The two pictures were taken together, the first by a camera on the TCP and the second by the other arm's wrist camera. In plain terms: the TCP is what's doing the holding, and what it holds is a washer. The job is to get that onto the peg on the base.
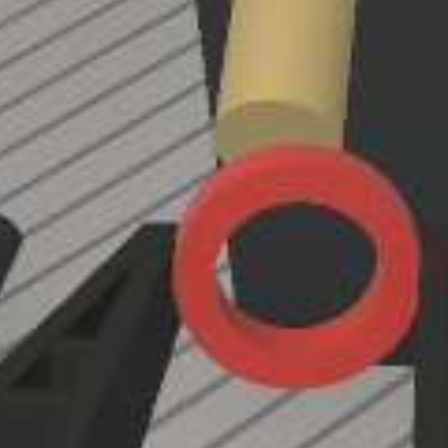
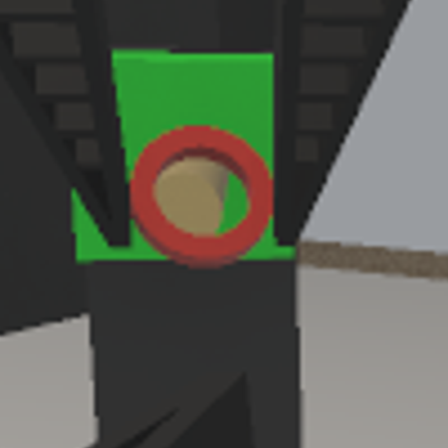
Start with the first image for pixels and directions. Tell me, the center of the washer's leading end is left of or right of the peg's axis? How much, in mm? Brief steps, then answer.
Leading end at (296, 255), peg at (277, 144)
Gap along the axis ≈ 14.6 mm
Pushed straight on, it lands at (311, 120)
Its miss has a component of 31.1 px right
Scale that way ≈ 11.62 px/mm
Offset = 31.1 / 11.62 = 2.7 mm
Answer: 2.7 mm right
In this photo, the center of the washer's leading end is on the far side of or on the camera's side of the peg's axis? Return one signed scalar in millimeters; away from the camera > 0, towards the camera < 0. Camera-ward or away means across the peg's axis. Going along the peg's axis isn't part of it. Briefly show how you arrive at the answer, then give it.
Leading end at (296, 255), peg at (277, 144)
Gap along the axis ≈ 14.6 mm
Pushed straight on, it lands at (311, 120)
Its miss has a component of 27.3 px towards the camera
Scale that way ≈ 7.73 px/mm
Offset = 27.3 / 7.73 = 3.5 mm
Answer: -3.5
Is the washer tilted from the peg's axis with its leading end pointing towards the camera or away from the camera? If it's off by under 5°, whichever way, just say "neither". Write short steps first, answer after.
If it were straight, the washer would be seen about 52° from end-on
It's seen about 24° from end-on
Its back end leans 52 - 24 = 28° towards the camera, so its leading end points away from the camera
Answer: away
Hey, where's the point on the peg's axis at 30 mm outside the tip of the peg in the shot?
(240, 435)
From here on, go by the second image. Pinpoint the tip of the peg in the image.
(183, 210)
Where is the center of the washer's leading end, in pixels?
(200, 202)
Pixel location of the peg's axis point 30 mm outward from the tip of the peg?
(173, 241)
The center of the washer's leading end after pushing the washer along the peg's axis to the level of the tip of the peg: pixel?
(203, 189)
